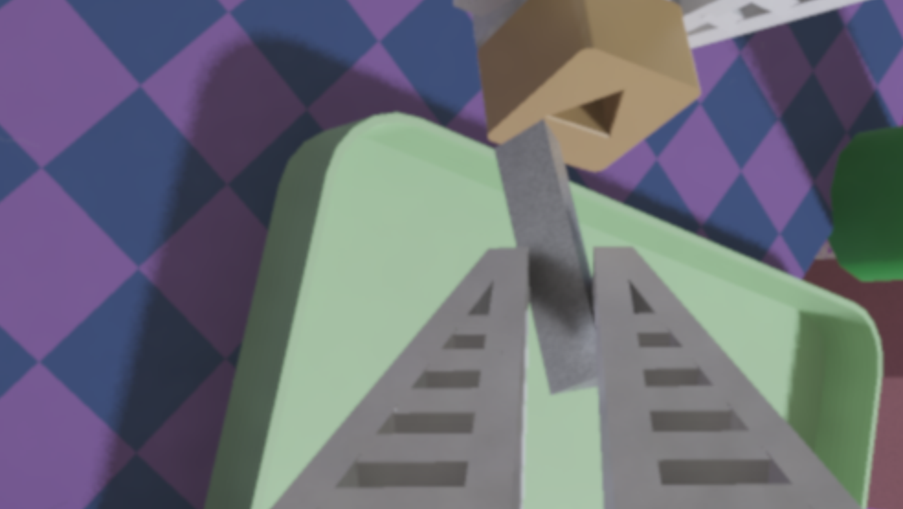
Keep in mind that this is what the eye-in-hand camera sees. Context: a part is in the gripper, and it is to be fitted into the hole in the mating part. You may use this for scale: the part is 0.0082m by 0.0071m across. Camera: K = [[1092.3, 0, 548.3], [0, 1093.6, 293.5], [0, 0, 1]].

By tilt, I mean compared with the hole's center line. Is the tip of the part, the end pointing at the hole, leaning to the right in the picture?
No
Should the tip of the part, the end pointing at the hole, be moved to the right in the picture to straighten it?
Yes
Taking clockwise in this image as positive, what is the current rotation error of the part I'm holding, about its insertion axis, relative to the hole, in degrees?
-23°
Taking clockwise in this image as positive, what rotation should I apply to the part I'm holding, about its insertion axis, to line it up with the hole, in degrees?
+23°
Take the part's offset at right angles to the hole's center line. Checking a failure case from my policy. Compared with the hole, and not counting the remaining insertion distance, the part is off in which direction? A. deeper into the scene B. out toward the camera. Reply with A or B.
B
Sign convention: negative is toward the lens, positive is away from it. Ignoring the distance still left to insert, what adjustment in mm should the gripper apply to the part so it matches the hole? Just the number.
6.9
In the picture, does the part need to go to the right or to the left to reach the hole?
It needs to go to the right.
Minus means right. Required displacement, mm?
-7.6 mm
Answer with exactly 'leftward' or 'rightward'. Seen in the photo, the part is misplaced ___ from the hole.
leftward
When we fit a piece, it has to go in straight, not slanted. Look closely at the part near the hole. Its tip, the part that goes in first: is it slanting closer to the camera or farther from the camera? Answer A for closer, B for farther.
A
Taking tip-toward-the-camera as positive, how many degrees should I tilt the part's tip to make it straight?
-11 degrees
